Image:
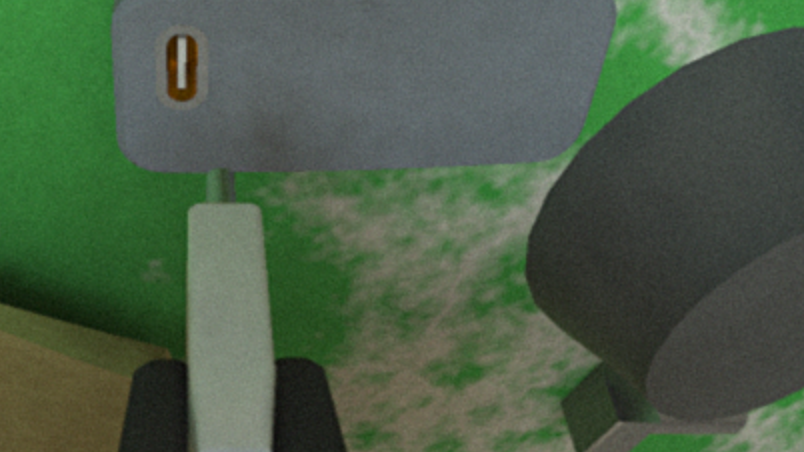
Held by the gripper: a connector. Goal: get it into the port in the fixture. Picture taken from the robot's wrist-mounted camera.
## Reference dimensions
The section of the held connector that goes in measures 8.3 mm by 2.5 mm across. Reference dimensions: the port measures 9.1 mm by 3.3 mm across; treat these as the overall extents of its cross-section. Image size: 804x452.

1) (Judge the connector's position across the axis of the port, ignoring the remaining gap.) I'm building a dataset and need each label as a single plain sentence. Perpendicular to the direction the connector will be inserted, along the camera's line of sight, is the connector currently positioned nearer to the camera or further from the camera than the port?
It is positioned further from the camera.
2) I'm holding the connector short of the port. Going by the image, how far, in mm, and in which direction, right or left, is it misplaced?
3.4 mm, right
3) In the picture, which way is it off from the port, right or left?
right
